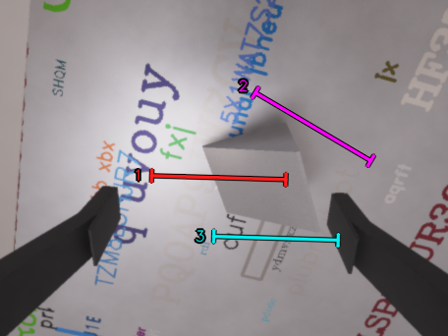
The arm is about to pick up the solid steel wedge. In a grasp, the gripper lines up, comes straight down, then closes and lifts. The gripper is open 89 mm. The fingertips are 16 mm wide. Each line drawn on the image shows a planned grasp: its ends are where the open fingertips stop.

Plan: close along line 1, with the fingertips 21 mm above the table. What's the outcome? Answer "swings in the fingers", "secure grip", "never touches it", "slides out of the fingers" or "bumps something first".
bumps something first
